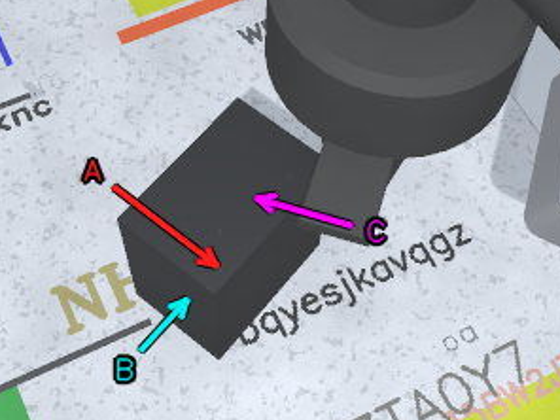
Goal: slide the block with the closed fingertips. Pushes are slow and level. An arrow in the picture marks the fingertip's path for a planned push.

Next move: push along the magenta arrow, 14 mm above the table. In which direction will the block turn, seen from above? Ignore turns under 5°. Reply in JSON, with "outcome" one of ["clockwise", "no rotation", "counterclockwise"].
{"outcome": "counterclockwise"}
